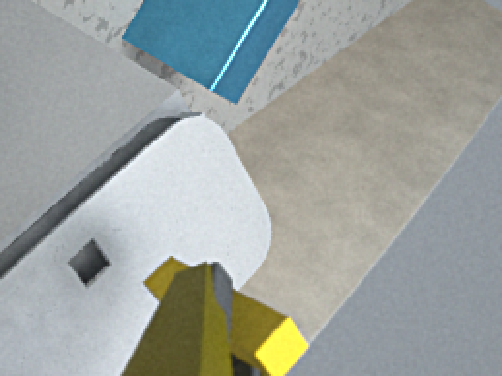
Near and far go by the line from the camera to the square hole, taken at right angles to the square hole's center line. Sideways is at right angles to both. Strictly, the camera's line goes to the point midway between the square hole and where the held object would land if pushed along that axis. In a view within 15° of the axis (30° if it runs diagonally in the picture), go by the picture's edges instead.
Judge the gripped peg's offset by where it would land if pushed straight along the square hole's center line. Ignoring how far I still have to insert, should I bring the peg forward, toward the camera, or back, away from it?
I should bring it forward.
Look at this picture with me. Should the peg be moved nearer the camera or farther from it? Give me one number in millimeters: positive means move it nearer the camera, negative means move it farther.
+2.5 mm
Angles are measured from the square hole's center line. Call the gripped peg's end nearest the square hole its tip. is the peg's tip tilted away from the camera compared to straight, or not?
yes
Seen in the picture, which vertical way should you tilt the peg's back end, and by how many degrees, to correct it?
Up, 7°
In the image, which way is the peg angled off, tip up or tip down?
Tip up
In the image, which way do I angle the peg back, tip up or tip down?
Tip down
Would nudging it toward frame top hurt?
Yes
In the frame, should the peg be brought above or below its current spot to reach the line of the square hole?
Below
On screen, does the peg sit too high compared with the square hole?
Yes
